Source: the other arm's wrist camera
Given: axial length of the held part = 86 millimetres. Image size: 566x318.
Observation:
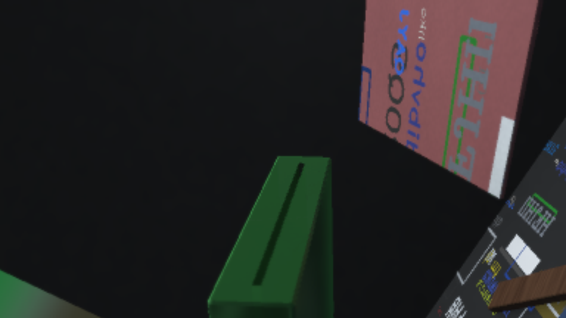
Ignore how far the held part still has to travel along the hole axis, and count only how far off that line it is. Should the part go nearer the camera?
Yes

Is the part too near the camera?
No

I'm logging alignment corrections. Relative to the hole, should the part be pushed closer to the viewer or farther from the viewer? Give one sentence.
It should be pushed closer to the viewer.

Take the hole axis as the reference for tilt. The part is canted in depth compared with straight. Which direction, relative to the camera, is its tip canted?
Toward the camera

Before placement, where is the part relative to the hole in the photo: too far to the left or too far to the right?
It's too far to the right.

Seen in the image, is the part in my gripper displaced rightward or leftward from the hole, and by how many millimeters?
Rightward, 24 mm

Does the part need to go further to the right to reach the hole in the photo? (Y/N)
N

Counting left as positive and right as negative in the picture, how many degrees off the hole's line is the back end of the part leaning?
-4°
